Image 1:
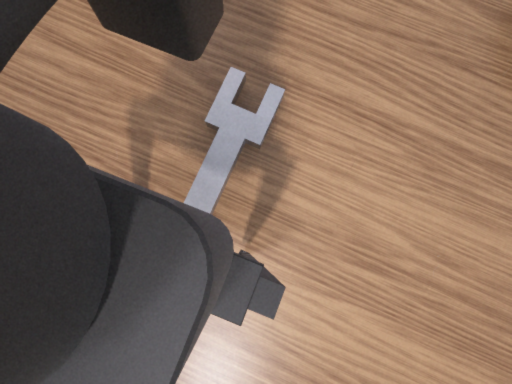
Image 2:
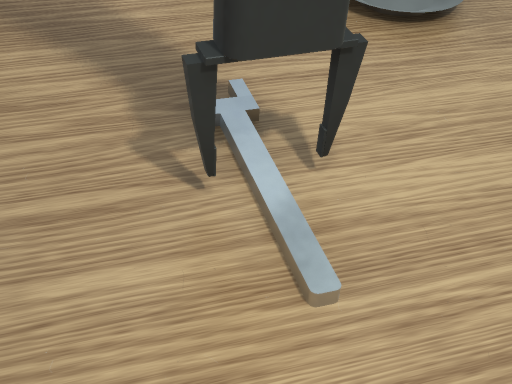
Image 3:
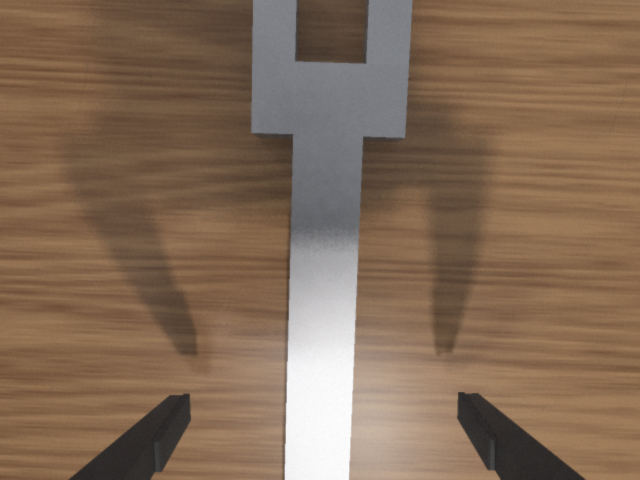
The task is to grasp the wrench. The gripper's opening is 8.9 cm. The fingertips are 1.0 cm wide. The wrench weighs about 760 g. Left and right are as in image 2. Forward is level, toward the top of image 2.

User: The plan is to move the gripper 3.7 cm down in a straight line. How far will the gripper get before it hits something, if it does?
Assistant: About 2.2 cm
